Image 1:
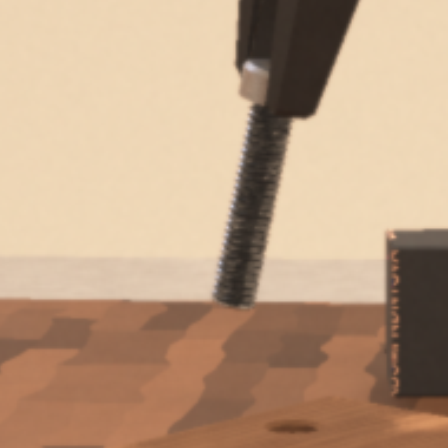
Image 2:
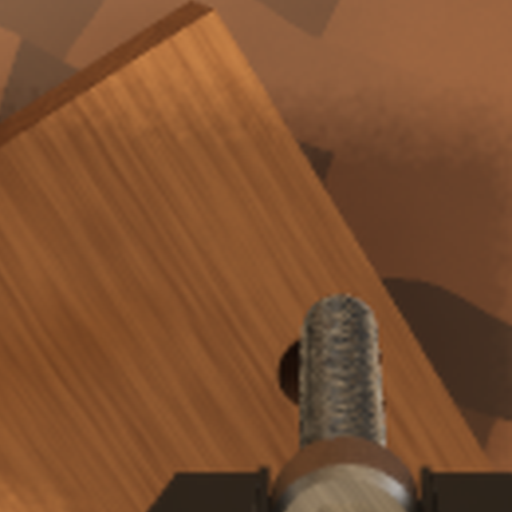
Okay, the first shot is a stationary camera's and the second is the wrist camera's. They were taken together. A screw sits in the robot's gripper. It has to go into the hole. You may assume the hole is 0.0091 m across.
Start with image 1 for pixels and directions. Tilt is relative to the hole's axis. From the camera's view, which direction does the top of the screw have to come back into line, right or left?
Left
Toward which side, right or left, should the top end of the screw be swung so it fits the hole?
left
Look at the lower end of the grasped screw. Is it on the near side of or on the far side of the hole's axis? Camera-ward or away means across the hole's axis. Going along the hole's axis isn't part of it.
Near side
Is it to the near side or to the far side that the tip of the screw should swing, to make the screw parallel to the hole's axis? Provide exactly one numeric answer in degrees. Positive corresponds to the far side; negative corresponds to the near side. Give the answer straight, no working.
-7
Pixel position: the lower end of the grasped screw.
(232, 302)
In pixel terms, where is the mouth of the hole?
(293, 426)
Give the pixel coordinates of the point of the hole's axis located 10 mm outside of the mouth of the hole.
(292, 371)
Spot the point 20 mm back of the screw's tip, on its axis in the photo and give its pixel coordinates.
(255, 193)
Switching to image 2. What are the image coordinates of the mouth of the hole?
(316, 374)
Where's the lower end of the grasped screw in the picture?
(339, 328)
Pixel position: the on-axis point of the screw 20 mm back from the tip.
(341, 415)
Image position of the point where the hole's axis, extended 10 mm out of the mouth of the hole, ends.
(332, 397)
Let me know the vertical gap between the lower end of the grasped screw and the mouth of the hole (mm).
23
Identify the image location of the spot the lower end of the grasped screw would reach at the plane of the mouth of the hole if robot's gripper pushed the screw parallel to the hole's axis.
(301, 282)
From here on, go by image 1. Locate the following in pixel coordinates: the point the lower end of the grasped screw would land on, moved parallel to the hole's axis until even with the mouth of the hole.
(235, 432)
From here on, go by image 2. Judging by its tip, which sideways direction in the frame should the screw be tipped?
Left
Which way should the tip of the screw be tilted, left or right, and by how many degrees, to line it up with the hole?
Left, 10 degrees
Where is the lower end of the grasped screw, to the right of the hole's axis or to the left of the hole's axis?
Left
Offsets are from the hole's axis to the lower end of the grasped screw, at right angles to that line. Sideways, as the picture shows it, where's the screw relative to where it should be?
Too far left
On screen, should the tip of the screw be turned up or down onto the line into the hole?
down
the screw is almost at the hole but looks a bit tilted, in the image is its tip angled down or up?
its tip is angled up.
